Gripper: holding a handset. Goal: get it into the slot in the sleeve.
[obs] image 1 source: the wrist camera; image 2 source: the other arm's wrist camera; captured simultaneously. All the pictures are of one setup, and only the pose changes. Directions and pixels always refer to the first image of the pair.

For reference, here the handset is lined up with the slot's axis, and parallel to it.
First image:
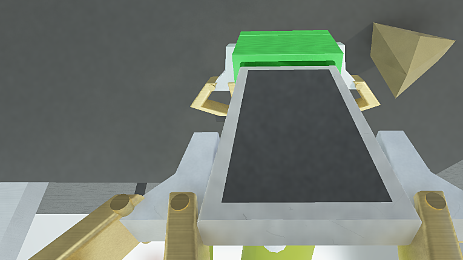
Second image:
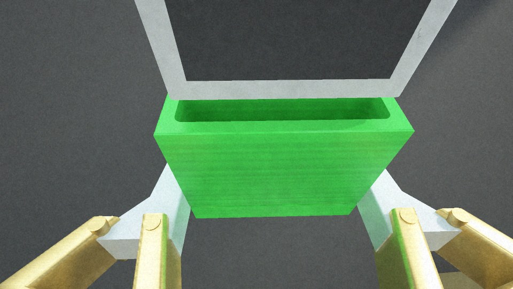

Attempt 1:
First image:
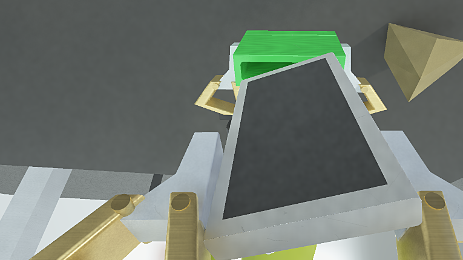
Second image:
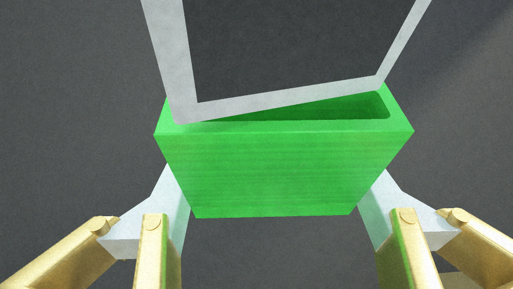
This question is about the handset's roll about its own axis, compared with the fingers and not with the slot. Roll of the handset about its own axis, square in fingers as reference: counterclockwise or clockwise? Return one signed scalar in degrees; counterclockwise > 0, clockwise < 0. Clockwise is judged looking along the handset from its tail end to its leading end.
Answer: +18

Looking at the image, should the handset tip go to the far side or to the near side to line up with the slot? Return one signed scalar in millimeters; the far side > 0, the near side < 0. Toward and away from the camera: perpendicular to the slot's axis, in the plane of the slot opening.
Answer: 0

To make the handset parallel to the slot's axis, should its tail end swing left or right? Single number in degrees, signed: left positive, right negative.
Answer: +4

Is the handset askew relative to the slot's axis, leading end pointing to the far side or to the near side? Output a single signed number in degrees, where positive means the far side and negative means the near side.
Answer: +1

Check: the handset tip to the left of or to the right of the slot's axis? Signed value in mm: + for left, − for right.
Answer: 0

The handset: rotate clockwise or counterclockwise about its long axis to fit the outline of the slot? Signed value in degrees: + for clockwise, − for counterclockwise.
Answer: +18

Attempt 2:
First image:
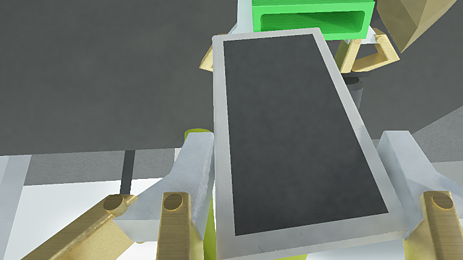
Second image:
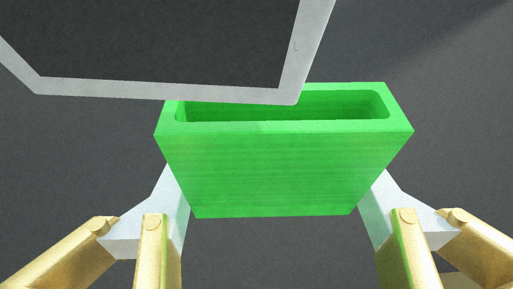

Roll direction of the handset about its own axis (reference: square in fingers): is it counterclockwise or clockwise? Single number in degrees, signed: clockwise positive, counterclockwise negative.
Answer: +1

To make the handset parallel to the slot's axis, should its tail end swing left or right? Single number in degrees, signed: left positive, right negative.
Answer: +1

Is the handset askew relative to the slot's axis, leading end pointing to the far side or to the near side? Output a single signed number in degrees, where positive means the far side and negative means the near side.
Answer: -11

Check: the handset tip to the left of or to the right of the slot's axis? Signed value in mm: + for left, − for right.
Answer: +24

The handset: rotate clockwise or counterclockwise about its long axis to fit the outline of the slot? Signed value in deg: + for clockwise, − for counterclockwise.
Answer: 0

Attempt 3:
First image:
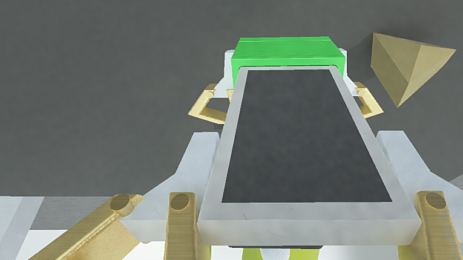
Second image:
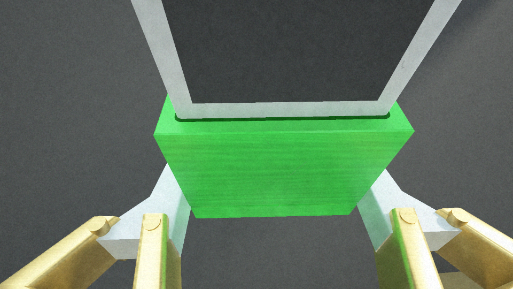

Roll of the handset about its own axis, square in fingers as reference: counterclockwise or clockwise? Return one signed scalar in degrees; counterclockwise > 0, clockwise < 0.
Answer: 0

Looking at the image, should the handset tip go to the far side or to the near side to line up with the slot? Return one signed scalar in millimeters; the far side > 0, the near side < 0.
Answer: 0

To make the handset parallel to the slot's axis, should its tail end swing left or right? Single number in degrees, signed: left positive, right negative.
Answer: -1

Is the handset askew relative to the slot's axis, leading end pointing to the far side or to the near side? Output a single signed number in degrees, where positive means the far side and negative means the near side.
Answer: -3

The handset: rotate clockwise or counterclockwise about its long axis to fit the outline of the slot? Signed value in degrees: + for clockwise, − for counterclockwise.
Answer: 0
